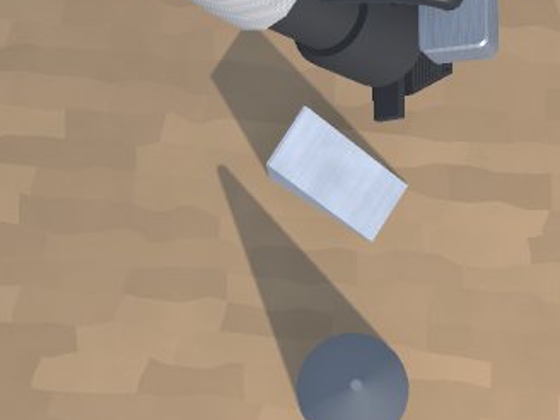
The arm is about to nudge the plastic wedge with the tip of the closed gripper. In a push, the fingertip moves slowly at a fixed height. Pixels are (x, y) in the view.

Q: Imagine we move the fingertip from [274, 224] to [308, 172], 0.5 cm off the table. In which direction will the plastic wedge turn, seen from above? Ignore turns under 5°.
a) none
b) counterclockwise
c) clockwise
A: c
